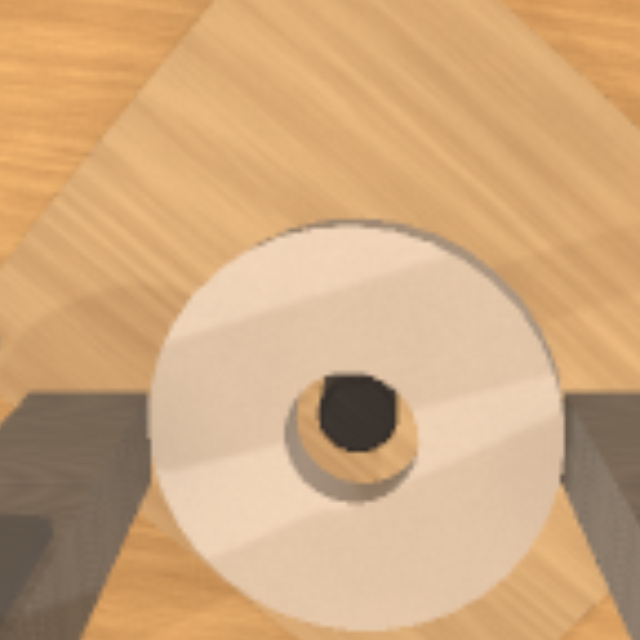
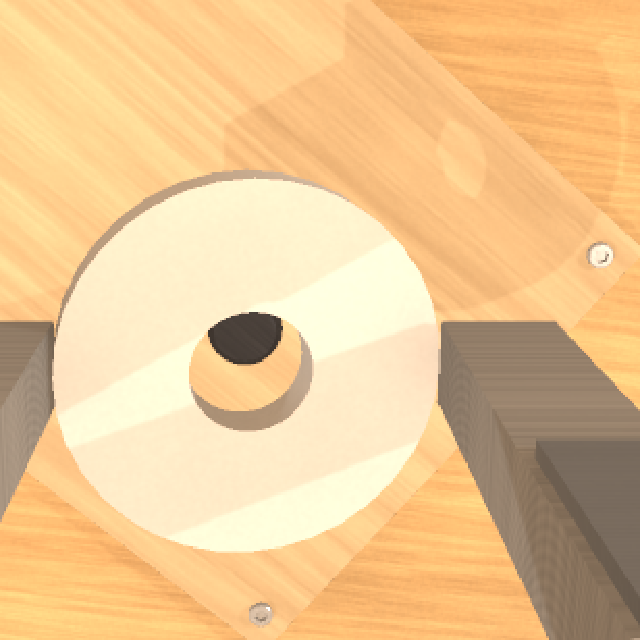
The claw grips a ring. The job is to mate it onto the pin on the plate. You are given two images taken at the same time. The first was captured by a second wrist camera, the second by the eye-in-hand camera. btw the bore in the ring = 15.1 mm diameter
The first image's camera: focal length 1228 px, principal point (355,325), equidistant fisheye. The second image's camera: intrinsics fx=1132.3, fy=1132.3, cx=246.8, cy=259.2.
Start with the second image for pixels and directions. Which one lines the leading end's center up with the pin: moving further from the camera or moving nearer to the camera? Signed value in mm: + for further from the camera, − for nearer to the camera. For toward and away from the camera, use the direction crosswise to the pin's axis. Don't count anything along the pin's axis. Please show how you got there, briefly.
The second image: leading end at (243,355), pin at (245,331)
The first image: leading end at (360,421), pin at (358,416)
Let g be the gap along the axis, d the offset away from the second image's camera, and s the offset to the right in the second image
s ≈ -0.6 mm
In the second image it looks 2.9 mm out along the axis: 0.29 g + 0.96 d + 0.01 s = 2.9
In the first image it looks 0.5 mm out along the axis: 0.3 g - 0.94 d + 0.18 s = 0.5
Solving: g = 5.9 mm, d = 1.2 mm
Final answer: -1.2
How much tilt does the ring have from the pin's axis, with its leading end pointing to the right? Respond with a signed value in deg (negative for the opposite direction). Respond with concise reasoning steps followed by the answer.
Leading end at (243,355)
10 mm back along its center line: (255,381)
If it were straight, that would be at (245,381)
The difference has a component of 10.4 px to the right
At about 8.57 px/mm, that's 10.4 / 8.57 = 1.2 mm
Its back end leans asin(1.2 / 10) = 7° that way, so its leading end points to the left
Final answer: -7
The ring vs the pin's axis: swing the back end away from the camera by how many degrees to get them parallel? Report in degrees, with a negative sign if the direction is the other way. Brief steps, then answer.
Leading end at (243,355)
10 mm back along its center line: (255,381)
If it were straight, that would be at (245,381)
The difference has a component of 1.3 px further from the camera
At about 8.12 px/mm, that's 1.3 / 8.12 = 0.2 mm
Its back end leans asin(0.2 / 10) = 1° that way, so its leading end points nearer to the camera
Final answer: -1
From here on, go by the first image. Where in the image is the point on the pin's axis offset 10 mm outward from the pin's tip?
(355,442)
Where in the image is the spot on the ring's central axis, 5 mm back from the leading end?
(353,434)
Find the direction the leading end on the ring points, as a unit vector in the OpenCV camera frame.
[0.15, -0.22, 0.96]
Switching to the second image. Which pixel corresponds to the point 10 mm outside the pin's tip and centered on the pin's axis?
(247,355)
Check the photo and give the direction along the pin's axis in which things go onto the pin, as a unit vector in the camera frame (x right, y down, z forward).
[-0.03, -0.23, 0.97]
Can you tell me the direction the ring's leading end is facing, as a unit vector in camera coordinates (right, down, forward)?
[-0.15, -0.23, 0.96]
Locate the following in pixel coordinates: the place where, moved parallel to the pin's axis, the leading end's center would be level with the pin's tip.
(241,340)
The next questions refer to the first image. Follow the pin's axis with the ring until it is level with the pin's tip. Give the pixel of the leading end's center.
(361,406)
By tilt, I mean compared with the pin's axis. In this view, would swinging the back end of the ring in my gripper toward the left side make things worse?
Yes
